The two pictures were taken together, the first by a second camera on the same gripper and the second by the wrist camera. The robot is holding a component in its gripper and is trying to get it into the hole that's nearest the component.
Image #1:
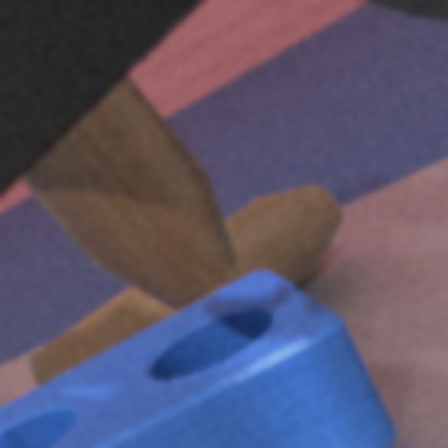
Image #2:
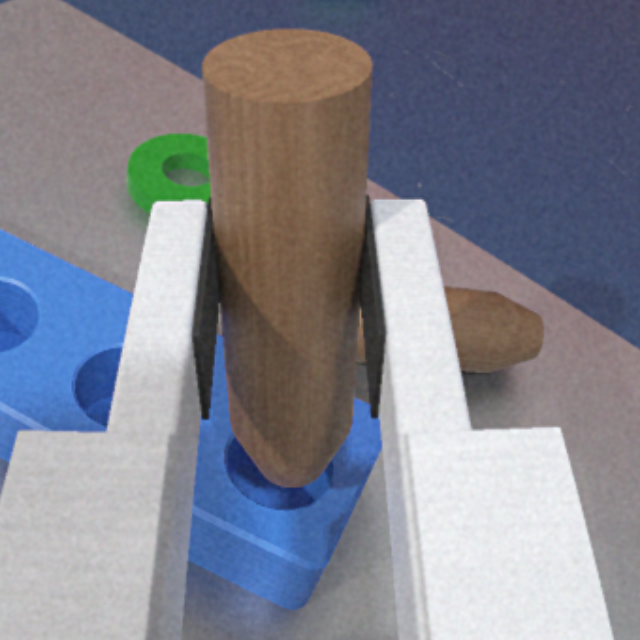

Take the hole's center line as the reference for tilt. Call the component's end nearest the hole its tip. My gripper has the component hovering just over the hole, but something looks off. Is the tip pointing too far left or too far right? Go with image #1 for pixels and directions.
Too far right.
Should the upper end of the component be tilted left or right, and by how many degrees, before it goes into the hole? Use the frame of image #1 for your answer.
Right, 12 degrees
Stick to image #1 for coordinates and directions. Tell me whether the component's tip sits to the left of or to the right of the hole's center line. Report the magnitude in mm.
right, 4.3 mm
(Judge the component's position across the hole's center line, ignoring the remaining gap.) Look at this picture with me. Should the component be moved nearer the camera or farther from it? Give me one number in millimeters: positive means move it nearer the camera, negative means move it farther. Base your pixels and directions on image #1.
-7.6 mm
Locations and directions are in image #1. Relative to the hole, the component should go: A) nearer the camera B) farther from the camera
B
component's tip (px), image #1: (203, 281)
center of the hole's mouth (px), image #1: (208, 341)
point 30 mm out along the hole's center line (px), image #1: (139, 209)
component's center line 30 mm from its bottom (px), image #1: (99, 159)
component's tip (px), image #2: (292, 460)
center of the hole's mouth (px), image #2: (281, 460)
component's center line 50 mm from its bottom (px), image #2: (290, 292)
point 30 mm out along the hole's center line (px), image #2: (305, 386)
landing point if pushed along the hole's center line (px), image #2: (281, 491)
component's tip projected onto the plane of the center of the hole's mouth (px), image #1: (234, 343)
